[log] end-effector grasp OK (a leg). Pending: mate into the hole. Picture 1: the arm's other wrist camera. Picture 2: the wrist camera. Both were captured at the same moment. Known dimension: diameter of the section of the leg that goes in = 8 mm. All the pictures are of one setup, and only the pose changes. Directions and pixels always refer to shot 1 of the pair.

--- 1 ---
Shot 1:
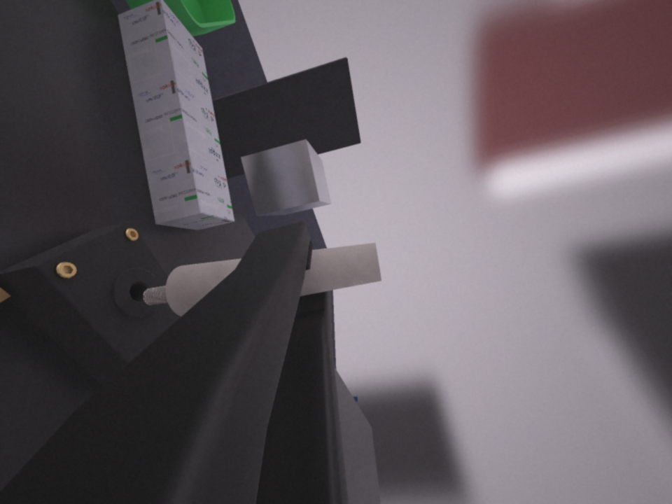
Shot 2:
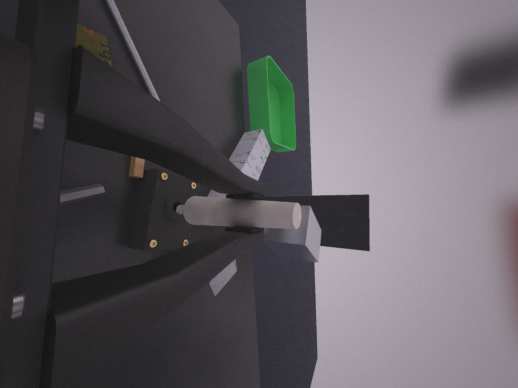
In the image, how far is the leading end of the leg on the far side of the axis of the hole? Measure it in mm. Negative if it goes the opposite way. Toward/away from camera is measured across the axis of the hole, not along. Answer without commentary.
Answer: -0.8

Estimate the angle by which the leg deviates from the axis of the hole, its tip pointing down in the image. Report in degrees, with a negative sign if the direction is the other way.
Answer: -2.0

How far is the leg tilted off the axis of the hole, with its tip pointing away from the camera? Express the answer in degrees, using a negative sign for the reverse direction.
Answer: +1.1

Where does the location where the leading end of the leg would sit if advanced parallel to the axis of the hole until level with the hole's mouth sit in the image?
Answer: (140, 298)

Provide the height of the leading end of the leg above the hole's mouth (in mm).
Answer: 5.7

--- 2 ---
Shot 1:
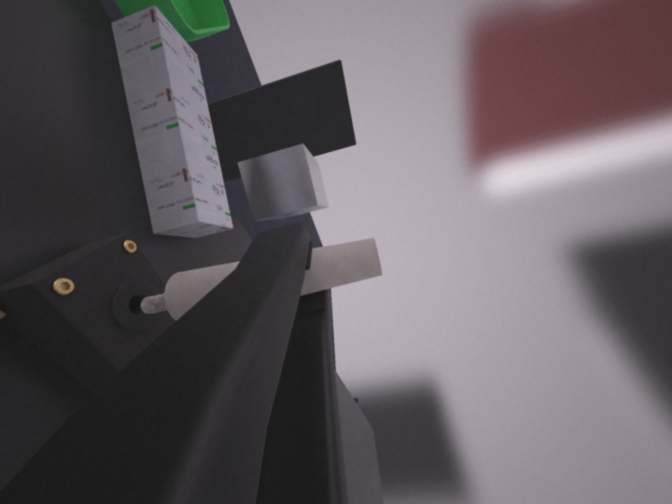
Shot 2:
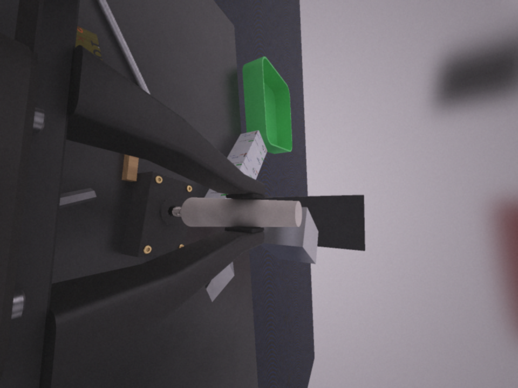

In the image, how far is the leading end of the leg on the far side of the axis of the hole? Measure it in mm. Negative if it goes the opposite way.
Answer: -0.9

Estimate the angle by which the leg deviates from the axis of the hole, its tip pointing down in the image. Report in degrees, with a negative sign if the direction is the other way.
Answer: 0.0

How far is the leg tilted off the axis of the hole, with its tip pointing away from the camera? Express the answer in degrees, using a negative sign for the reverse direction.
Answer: 0.0

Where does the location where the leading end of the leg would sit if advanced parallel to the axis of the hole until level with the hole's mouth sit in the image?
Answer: (138, 307)

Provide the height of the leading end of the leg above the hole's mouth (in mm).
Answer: 5.2
